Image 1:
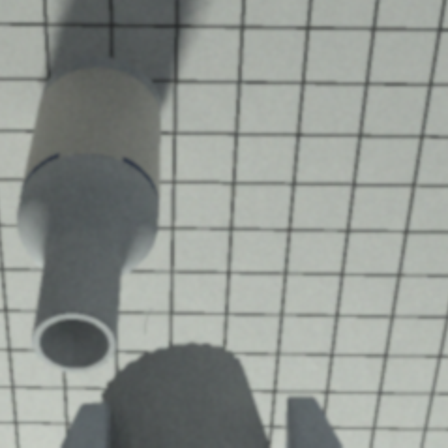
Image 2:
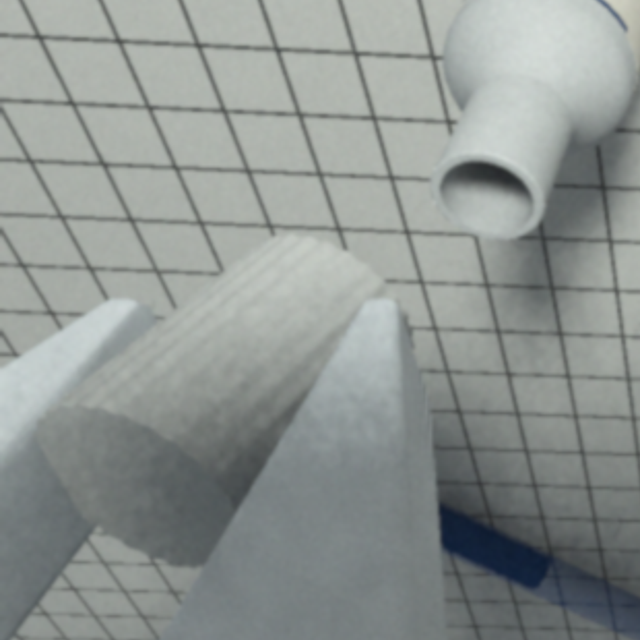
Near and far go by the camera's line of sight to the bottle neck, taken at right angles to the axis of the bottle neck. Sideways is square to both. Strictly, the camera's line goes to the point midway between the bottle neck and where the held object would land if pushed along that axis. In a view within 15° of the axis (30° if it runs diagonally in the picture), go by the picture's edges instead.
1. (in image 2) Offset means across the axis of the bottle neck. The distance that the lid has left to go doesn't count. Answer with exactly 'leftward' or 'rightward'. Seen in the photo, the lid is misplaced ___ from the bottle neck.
leftward
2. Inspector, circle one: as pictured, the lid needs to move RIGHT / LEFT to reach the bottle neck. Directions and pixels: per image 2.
Right
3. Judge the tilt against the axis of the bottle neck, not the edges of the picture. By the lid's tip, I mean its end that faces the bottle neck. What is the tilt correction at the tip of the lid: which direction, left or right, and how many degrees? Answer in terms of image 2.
Left, 15°
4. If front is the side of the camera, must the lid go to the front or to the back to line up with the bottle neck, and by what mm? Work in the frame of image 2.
To the front, 11.6 mm.
